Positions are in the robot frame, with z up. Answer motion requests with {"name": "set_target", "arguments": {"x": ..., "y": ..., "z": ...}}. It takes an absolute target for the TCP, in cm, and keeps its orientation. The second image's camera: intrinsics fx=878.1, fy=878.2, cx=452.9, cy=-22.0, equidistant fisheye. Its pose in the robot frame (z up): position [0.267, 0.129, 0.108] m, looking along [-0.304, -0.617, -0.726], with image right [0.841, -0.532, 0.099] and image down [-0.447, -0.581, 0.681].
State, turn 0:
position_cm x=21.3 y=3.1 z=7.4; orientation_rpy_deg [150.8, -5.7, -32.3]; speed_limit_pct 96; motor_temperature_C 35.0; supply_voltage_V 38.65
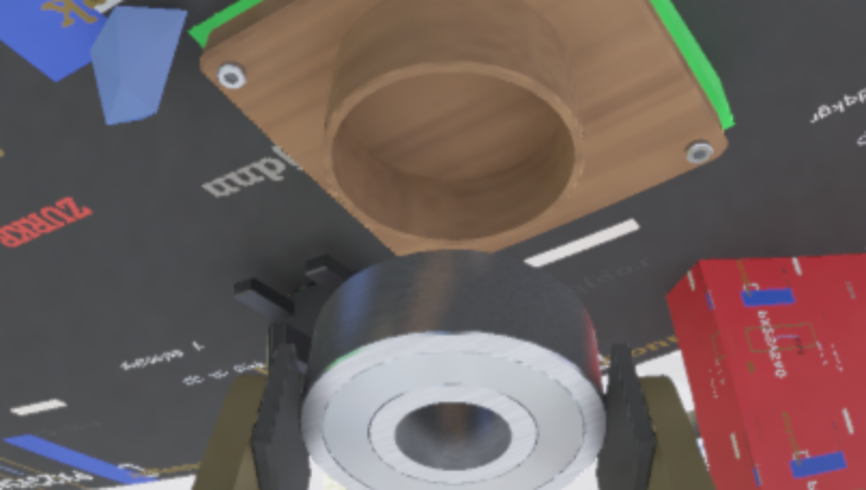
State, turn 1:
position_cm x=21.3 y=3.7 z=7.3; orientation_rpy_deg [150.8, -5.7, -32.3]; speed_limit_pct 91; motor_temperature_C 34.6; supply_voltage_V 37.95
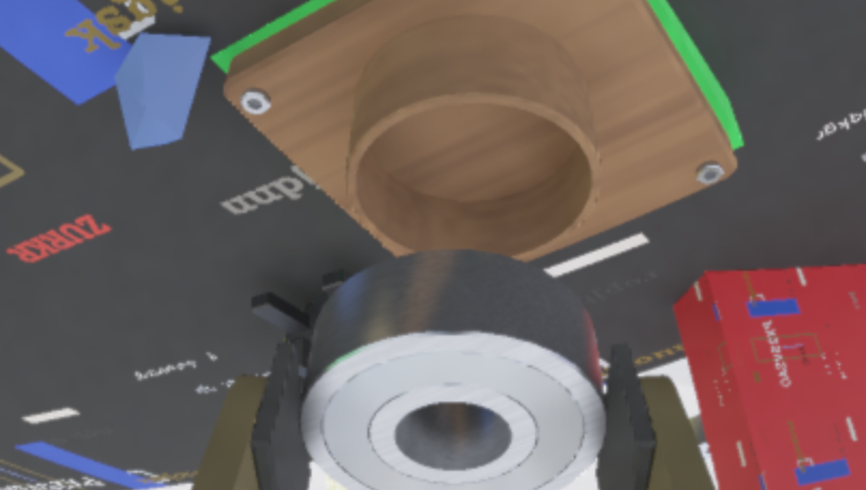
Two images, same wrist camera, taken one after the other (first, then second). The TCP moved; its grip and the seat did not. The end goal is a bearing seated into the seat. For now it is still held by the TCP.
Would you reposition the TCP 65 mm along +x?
{"name": "set_target", "arguments": {"x": 27.8, "y": 3.7, "z": 7.3}}

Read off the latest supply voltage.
37.95 V
